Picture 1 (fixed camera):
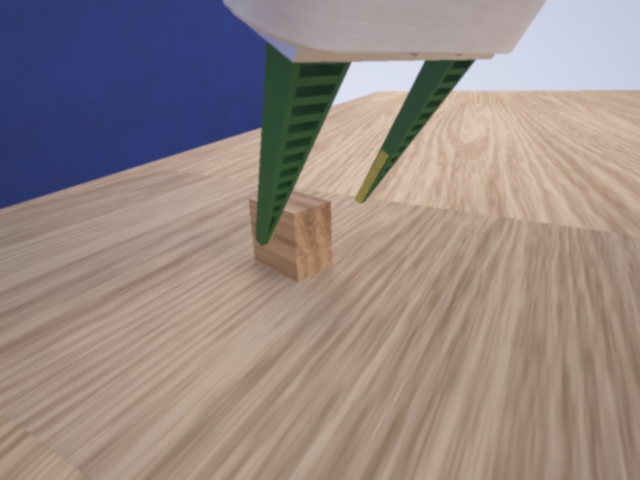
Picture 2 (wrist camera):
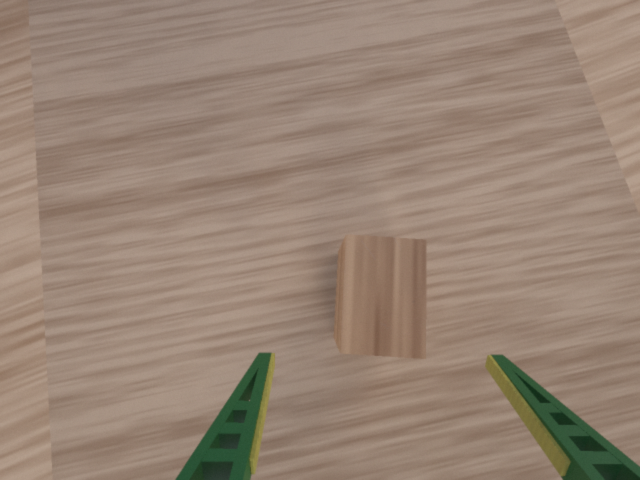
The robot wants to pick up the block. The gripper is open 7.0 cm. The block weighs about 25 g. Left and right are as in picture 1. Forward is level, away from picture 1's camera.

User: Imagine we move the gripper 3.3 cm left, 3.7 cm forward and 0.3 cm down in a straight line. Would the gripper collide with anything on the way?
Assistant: No.
